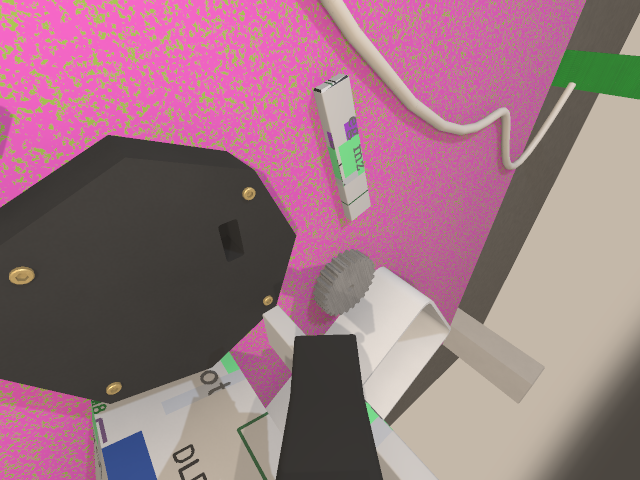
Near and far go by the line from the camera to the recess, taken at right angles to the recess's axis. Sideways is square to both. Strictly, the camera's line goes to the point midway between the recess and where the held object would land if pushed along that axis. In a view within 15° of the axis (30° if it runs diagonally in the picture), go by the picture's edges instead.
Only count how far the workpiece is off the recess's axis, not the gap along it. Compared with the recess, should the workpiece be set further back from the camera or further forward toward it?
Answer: Further forward
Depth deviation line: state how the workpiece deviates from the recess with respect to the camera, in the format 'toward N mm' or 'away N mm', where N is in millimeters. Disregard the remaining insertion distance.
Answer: away 17.1 mm
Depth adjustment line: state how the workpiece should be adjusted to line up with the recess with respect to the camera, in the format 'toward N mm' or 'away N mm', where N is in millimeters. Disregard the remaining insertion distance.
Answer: toward 17.1 mm
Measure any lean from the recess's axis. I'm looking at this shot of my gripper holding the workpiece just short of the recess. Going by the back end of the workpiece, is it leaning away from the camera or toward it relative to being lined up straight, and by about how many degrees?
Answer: Toward the camera, 2°
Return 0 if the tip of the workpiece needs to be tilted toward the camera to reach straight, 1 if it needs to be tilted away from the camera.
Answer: 0
